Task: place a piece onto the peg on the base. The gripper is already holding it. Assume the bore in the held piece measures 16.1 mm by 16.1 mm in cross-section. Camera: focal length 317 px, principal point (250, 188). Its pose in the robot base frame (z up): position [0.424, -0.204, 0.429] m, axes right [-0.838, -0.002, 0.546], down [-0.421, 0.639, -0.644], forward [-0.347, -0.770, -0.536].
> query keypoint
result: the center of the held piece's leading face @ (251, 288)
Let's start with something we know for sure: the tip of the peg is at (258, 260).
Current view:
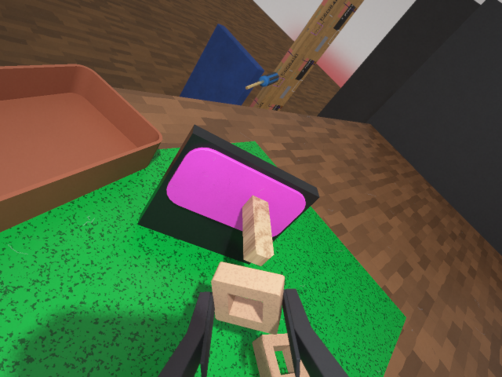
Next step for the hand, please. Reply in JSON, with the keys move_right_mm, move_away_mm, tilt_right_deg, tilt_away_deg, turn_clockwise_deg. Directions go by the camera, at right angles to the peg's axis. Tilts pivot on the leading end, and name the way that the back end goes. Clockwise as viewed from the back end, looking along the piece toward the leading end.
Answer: {"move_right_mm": 4.4, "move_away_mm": 3.6, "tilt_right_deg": 17, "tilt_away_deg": 6, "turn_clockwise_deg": 34}

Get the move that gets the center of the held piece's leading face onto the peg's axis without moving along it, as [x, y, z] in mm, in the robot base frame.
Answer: [-5.6, -0.3, -0.4]

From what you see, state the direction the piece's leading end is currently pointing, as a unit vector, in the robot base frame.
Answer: [-0.25, -0.96, 0.09]

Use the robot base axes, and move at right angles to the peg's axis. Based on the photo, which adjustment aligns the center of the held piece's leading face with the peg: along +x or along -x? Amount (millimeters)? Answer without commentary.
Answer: -x, 5.6 mm

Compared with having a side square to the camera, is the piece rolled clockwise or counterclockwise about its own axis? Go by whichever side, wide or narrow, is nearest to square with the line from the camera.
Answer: Counterclockwise
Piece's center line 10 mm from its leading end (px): (245, 307)
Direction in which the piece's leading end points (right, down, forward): [0.26, -0.57, 0.78]
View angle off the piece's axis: 55°
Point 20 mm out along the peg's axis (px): (261, 295)
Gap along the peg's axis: 18.7 mm
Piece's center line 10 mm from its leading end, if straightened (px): (252, 309)
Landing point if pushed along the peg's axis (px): (250, 256)
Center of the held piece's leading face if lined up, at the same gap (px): (260, 292)
